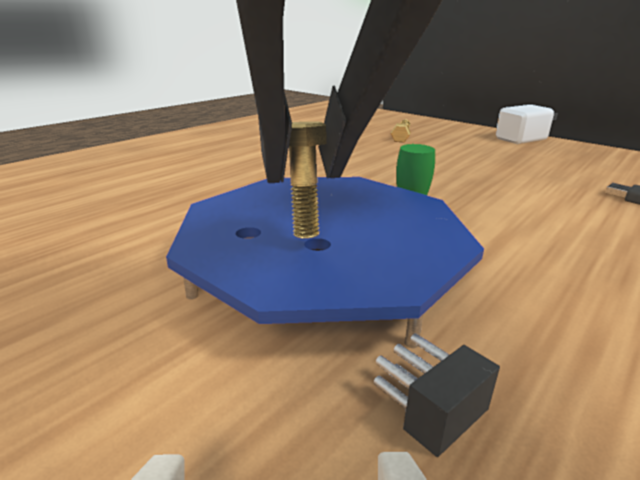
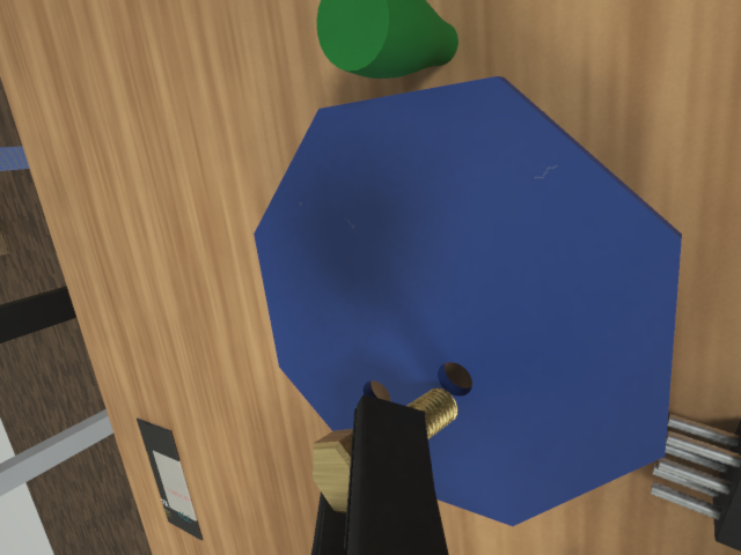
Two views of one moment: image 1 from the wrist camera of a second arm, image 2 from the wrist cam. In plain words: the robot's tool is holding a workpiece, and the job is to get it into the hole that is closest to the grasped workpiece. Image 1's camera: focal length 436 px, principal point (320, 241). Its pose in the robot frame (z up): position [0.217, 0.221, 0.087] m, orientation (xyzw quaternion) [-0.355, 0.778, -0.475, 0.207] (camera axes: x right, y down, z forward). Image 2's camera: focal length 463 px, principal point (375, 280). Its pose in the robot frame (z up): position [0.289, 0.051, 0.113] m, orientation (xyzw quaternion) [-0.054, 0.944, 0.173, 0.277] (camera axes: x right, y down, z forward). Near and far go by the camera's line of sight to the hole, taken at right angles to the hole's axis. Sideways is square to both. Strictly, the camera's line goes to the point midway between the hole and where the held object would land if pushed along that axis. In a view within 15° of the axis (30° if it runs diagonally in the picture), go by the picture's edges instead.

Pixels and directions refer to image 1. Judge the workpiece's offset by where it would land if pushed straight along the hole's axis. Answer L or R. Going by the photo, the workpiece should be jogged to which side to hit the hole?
R

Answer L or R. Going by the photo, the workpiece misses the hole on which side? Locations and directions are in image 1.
L

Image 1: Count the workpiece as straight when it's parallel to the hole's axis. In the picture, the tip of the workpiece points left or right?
right

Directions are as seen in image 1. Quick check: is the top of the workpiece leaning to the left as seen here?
Yes.

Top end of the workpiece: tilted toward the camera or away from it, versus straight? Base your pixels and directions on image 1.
Away

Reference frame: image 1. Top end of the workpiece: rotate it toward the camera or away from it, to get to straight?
Toward

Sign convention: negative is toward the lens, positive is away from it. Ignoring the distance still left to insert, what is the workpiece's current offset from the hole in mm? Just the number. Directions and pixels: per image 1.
-2.9

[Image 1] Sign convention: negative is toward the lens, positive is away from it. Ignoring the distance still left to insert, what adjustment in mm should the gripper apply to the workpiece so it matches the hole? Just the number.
2.9
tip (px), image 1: (306, 234)
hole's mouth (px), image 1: (317, 244)
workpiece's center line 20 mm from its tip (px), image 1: (304, 182)
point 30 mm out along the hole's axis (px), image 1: (318, 170)
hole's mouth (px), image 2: (454, 379)
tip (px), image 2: (443, 404)
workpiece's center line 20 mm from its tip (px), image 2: (397, 436)
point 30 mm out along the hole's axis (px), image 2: (400, 440)
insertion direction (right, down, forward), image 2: [0.54, -0.30, 0.79]
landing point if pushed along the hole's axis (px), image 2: (451, 394)
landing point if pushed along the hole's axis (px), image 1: (306, 247)

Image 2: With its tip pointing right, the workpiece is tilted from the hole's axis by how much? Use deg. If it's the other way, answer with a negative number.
10
